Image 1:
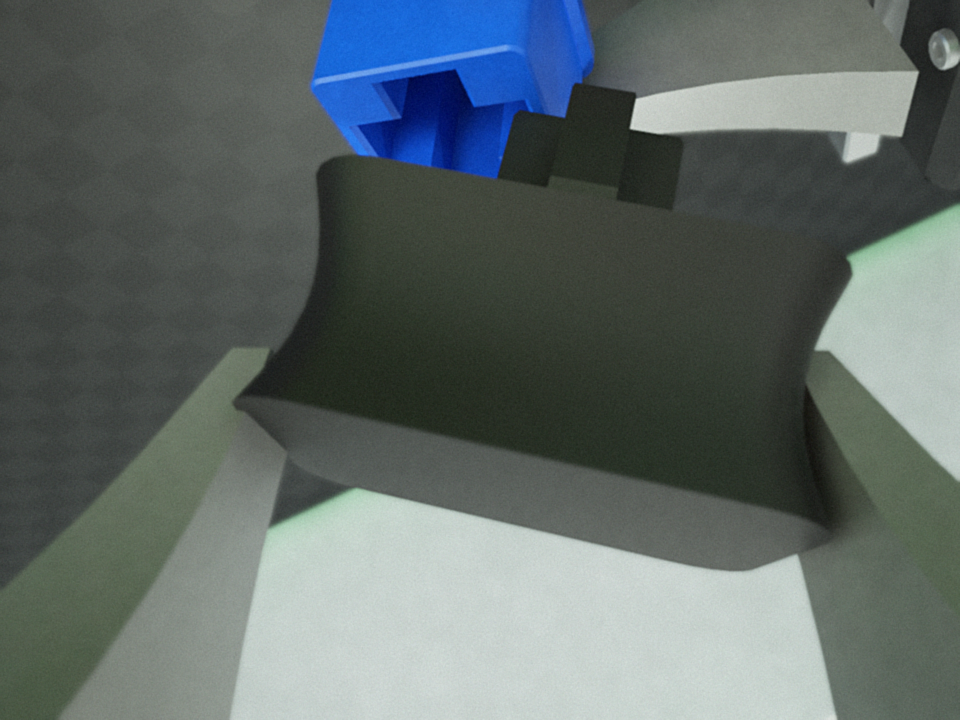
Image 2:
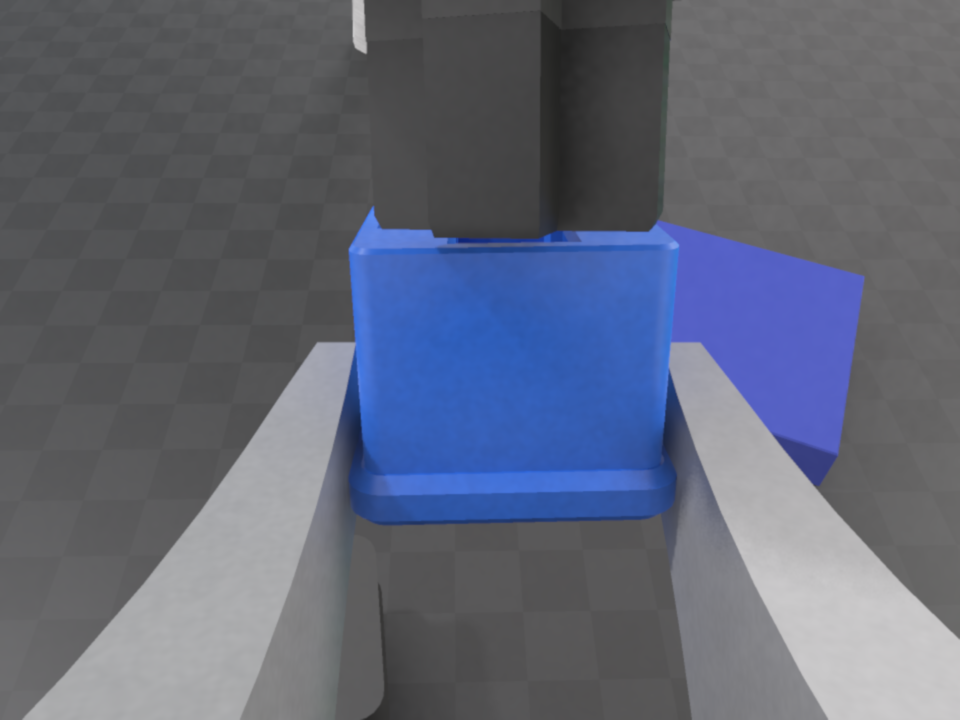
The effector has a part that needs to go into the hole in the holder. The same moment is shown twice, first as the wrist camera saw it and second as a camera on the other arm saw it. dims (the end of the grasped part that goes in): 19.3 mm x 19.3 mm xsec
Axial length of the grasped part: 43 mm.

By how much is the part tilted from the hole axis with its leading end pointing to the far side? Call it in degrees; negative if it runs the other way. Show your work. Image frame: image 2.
Leading end at (520, 227)
10 mm back along its center line: (519, 77)
If it were straight, that would be at (521, 76)
The difference has a component of 0.6 px to the far side
At about 0.46 px/mm, that's 0.6 / 0.46 = 1.3 mm
Its back end leans asin(1.3 / 10) = 7° that way, so its leading end points to the near side
Answer: -7
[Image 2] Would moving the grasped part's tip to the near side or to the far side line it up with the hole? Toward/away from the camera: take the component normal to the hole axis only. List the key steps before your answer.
Image 2: leading end at (520, 227), hole at (506, 214)
Image 1: leading end at (596, 141), hole at (450, 142)
Let g be the gap along the axis, d the offset away from image 2's camera, and s the offset to the right in image 2
s ≈ 1.1 mm
In image 2 it looks -0.9 mm out along the axis: 0.98 g + 0.19 d = -0.9
In image 1 it looks 16.7 mm across the axis (right is positive): -0.92 d - 0.39 s = 16.7
Solving: g = 2.7 mm, d = -18.6 mm
Answer: Far side
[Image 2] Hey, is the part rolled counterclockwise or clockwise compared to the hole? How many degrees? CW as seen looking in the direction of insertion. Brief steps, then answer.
Across its leading end, its midline runs from (399, 226) to (652, 228)
Matched to the hole, that would run from (390, 228) to (649, 225)
So it's rolled about 17° clockwise
Answer: 17° clockwise
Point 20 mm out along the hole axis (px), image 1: (429, 281)
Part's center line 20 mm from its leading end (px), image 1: (562, 292)
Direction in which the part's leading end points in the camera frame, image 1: [0.23, -0.91, 0.35]
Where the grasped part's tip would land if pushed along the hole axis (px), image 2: (519, 264)
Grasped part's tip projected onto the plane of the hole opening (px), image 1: (597, 122)
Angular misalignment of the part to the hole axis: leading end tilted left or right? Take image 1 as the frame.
Right
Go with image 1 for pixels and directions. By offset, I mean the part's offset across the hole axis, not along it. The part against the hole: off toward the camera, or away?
toward the camera
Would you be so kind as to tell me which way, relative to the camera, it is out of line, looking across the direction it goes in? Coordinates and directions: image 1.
Toward the camera
